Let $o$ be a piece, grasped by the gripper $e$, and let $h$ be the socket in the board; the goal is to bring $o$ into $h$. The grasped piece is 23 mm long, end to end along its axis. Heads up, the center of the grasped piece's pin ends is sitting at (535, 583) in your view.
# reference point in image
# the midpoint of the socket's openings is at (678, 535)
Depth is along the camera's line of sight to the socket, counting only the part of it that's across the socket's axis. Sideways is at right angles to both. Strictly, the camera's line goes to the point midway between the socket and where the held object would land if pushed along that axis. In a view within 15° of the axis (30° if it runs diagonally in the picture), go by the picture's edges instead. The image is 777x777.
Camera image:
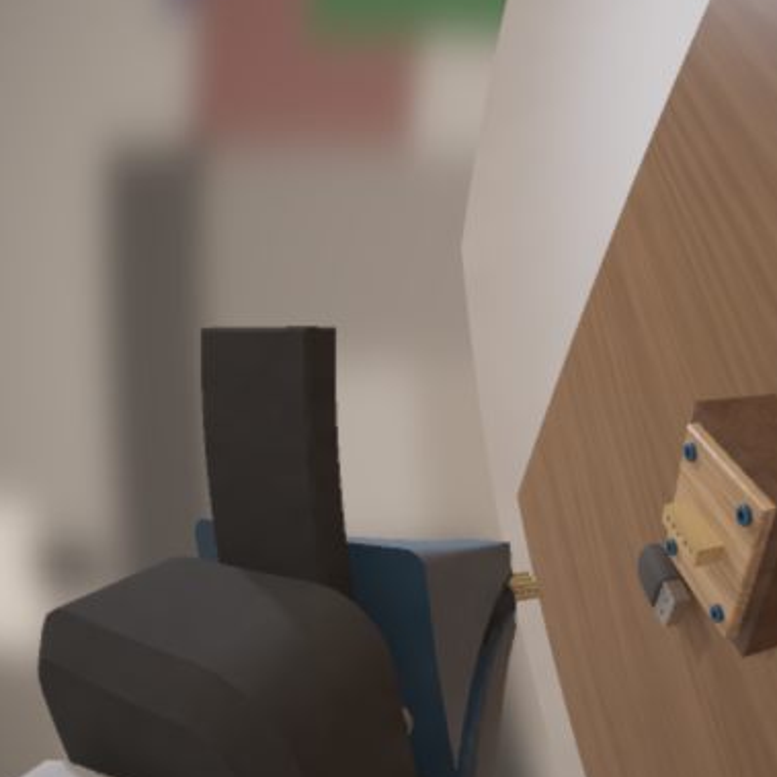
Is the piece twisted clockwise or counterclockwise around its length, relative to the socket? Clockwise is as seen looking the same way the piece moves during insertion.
Counterclockwise

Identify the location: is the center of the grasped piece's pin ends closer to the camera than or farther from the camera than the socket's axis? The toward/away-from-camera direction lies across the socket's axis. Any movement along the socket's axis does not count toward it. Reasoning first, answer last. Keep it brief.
Tip at (535, 583), socket at (678, 535)
Gap along the axis ≈ 39.9 mm
Pushed straight in, it lands at (687, 556)
Its miss has a component of 4.3 px closer to the camera
Scale that way ≈ 1.64 px/mm
Offset = 4.3 / 1.64 = 2.6 mm
Final answer: Closer

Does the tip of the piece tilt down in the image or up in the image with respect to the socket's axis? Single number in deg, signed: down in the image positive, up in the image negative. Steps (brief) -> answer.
Tip at (535, 583)
10 mm back along its center line: (494, 589)
If it were straight, that would be at (494, 589)
The difference has a component of 0.0 px down in the image
At about 4.27 px/mm, that's 0.0 / 4.27 = 0.0 mm
Its tail end leans asin(0.0 / 10) = 0° that way
Final answer: 0
